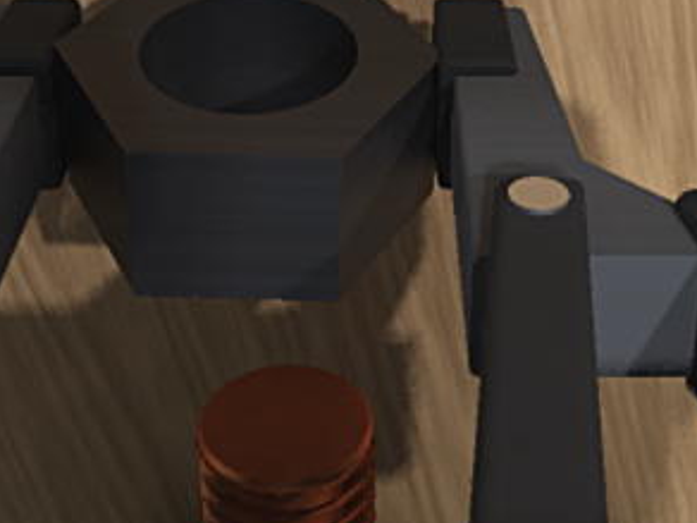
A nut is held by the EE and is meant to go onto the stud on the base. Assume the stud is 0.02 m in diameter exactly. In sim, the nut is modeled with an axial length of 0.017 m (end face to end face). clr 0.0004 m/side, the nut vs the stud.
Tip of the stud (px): (285, 419)
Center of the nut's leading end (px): (251, 188)
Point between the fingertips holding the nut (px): (259, 56)
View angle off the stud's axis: 48.3°
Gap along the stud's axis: 27.5 mm
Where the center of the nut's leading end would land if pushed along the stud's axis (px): (261, 401)
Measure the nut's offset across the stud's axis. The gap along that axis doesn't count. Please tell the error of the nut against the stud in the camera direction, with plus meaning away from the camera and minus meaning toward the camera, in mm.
+3.1 mm
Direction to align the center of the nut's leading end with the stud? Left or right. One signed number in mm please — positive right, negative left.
2.5
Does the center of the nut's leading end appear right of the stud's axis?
No
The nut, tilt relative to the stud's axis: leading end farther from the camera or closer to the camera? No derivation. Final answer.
Farther
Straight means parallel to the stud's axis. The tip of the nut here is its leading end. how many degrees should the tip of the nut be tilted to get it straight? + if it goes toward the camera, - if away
+7.4°
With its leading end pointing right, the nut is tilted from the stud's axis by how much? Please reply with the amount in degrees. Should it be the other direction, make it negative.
-1.3
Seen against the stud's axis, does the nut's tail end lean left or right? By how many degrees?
Right, 1.3°
